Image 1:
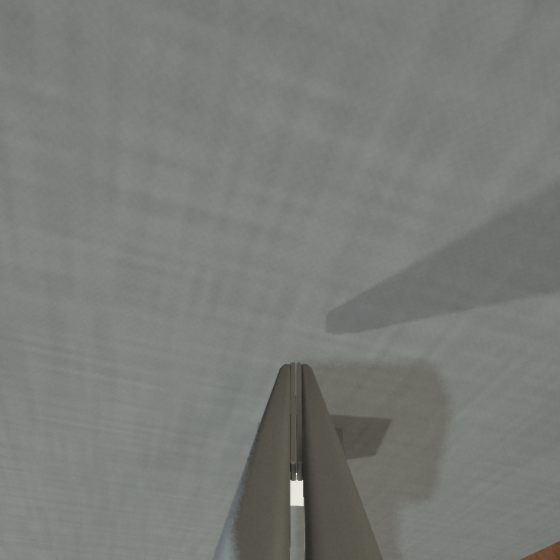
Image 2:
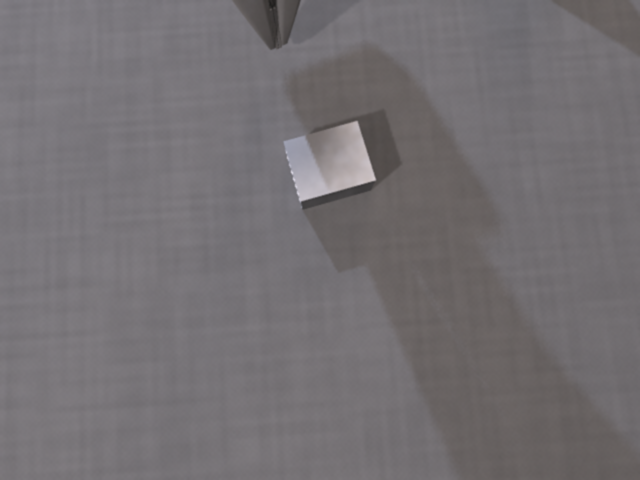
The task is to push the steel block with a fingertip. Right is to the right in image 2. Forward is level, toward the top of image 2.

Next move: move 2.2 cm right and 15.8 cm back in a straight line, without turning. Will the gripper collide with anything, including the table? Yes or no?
Yes
